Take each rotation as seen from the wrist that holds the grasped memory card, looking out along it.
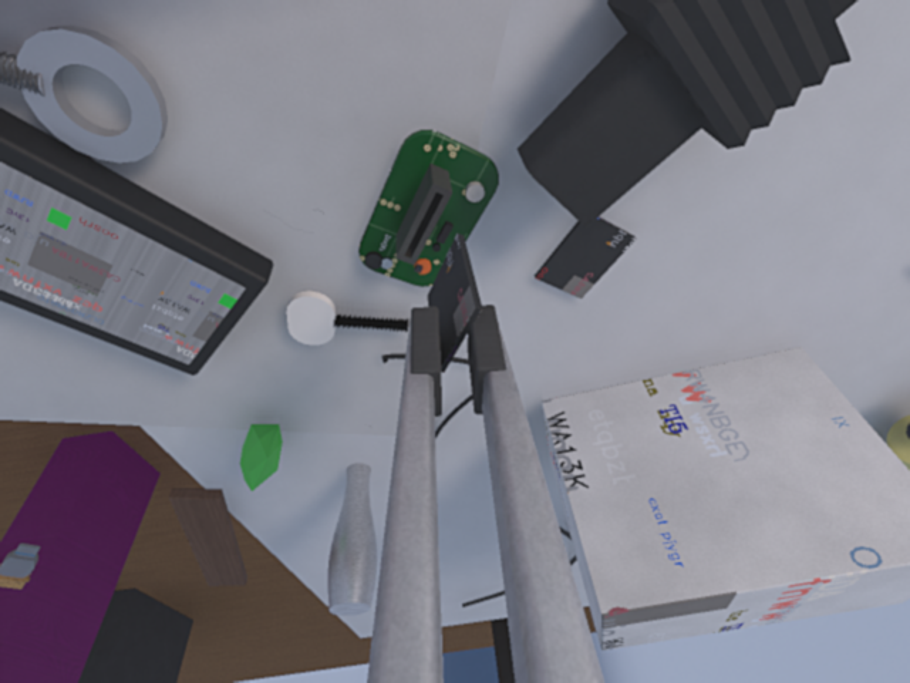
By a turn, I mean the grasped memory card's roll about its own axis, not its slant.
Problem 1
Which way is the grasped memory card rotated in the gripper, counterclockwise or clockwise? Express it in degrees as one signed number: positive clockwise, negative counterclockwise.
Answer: +23
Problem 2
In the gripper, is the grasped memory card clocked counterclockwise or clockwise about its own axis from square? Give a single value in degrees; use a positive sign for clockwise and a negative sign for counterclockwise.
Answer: +23
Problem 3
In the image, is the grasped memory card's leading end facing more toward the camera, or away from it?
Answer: Away
